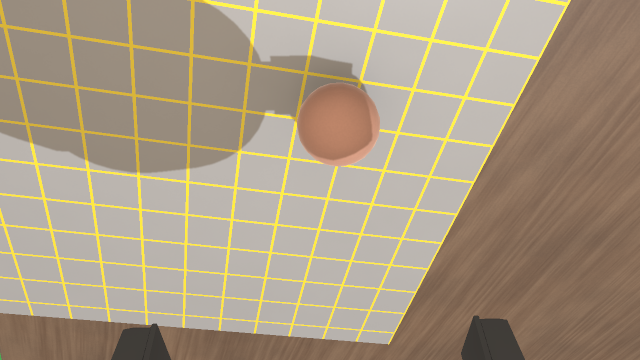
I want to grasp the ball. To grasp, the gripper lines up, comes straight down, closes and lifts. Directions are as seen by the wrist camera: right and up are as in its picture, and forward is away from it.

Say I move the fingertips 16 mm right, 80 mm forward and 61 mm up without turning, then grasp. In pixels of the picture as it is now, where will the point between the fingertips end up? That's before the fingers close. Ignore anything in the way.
(358, 125)

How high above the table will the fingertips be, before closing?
19 mm

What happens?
It's held firmly, and lifts cleanly.

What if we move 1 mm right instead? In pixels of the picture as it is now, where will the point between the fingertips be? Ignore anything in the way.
(319, 338)

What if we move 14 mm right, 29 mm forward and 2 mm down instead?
(364, 314)

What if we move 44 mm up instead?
(316, 159)

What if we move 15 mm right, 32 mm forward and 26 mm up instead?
(366, 221)

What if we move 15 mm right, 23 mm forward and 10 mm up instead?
(369, 278)

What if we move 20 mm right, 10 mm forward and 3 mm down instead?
(390, 339)

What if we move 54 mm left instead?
(97, 338)
